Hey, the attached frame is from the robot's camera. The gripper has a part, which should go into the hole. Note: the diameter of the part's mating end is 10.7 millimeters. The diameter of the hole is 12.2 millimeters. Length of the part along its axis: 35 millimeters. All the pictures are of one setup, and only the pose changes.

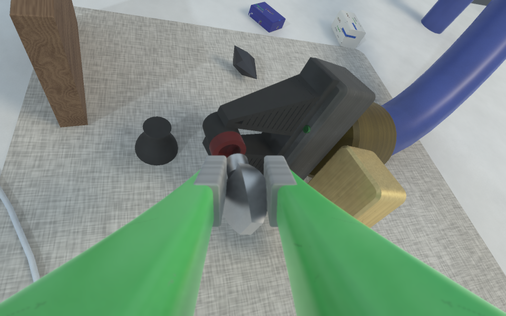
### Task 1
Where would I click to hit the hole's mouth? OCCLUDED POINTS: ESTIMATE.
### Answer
(229, 153)
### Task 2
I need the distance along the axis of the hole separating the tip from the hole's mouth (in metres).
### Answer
0.011 m

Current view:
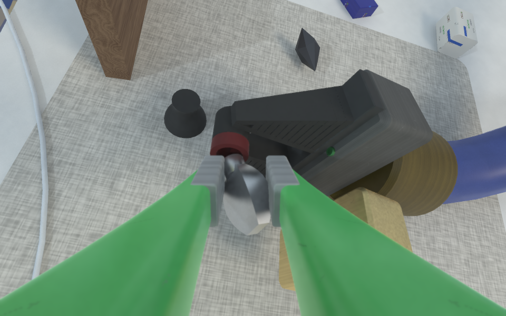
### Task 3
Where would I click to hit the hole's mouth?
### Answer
(229, 155)
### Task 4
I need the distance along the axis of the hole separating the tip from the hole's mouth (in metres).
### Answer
0.002 m

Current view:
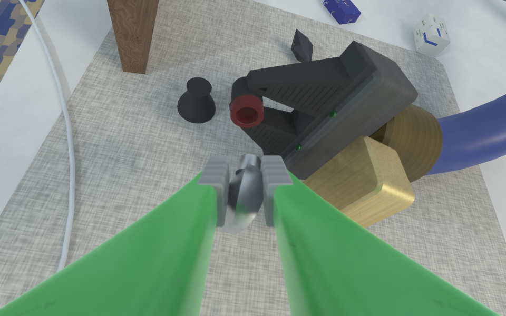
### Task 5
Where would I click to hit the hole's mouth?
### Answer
(247, 116)
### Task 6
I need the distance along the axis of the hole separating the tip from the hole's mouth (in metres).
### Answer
0.030 m

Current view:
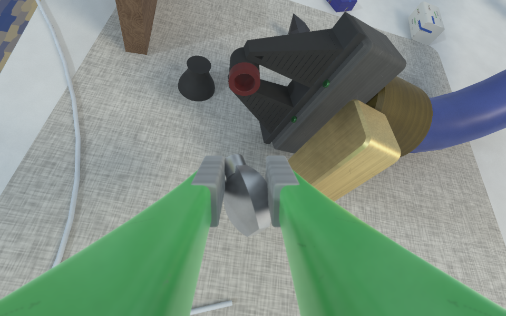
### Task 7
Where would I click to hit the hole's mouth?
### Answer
(244, 83)
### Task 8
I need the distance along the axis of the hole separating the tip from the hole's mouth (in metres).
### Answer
0.052 m

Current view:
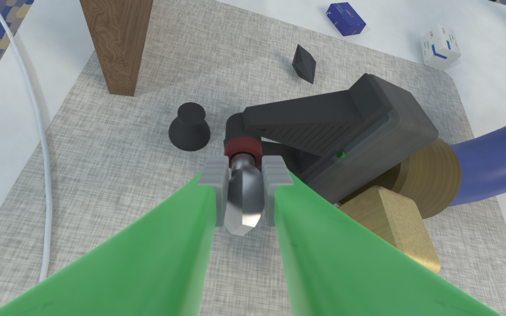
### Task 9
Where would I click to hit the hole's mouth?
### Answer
(243, 160)
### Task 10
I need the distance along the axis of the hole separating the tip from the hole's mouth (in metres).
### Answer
0.000 m

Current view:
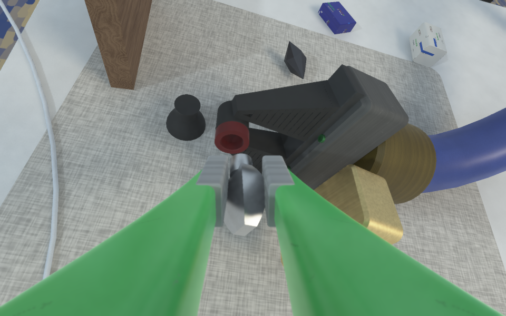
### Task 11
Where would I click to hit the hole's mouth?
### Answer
(231, 142)
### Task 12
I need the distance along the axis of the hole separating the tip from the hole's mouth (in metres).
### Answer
0.016 m

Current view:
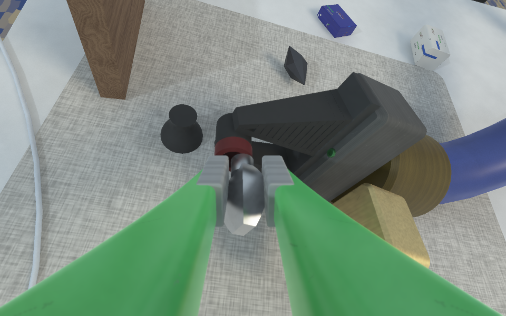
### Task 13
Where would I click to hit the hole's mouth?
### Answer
(233, 160)
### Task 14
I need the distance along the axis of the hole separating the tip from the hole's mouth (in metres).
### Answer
0.000 m

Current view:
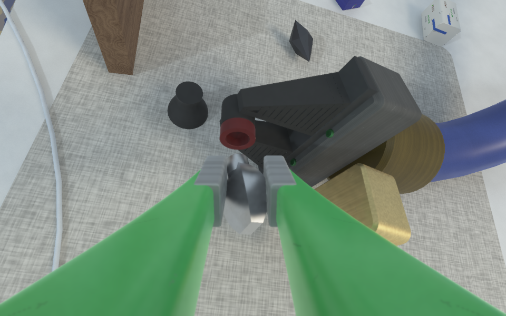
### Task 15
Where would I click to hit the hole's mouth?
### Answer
(237, 139)
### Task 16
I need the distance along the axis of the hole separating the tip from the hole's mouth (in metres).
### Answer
0.014 m
